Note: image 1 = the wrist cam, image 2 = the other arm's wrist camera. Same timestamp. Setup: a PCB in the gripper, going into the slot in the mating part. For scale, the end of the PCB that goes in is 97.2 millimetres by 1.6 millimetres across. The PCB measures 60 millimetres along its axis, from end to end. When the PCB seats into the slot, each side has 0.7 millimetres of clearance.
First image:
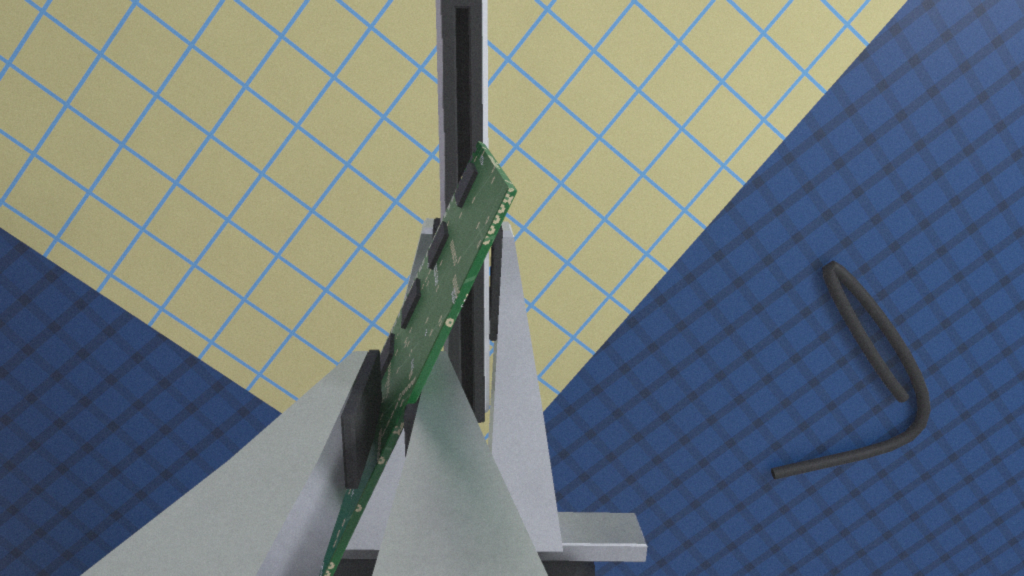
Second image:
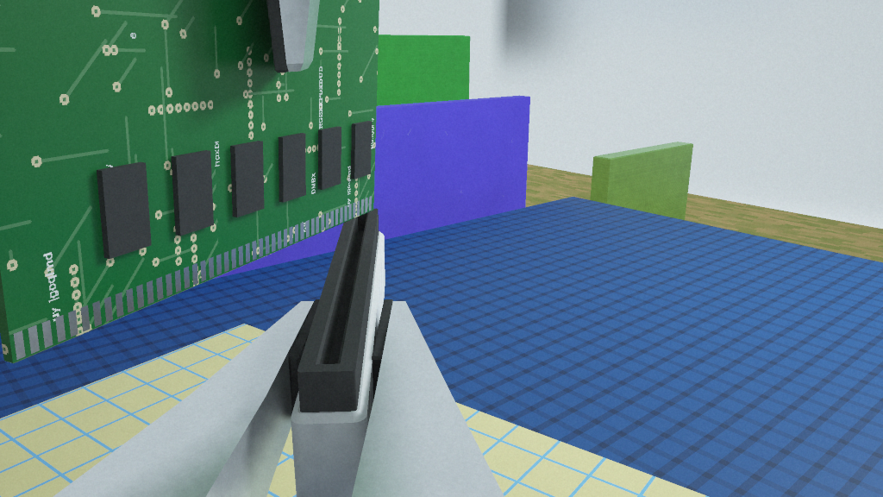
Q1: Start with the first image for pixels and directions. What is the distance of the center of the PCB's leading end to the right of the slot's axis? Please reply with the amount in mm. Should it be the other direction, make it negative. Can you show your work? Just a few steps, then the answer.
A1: Leading end at (394, 329), slot at (464, 225)
Gap along the axis ≈ 8.6 mm
Pushed straight in, it lands at (397, 318)
Its miss has a component of 56.2 px left
Scale that way ≈ 4.13 px/mm
Offset = 56.2 / 4.13 = 13.6 mm
Final answer: -13.6

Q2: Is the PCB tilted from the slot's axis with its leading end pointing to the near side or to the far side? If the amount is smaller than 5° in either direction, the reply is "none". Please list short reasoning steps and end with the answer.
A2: If it were straight, the PCB would be seen about 20° from end-on
It's seen about 20° from end-on
Its back end leans 20 - 20 = 0°
Final answer: none

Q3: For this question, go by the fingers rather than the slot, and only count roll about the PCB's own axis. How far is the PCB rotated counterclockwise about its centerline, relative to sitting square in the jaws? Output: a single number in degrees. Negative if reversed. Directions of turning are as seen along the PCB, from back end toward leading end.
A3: -26

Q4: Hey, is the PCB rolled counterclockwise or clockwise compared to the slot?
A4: Clockwise

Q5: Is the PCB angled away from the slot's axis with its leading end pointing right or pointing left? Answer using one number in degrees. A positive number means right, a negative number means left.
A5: -3

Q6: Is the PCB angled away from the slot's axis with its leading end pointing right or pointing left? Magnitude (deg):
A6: 3° left

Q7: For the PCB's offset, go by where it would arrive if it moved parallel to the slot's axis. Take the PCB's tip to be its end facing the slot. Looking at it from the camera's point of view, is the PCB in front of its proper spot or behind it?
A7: behind
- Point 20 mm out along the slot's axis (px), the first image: (465, 245)
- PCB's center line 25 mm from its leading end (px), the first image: (392, 371)
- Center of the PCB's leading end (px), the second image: (249, 261)
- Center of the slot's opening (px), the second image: (350, 264)
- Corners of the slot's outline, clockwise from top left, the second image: (357, 212), (367, 212), (338, 358), (319, 359)
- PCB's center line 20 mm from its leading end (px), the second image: (246, 156)
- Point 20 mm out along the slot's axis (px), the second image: (346, 176)
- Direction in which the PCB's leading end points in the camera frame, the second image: [-0.05, 0.96, 0.29]
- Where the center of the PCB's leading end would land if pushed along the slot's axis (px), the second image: (252, 303)
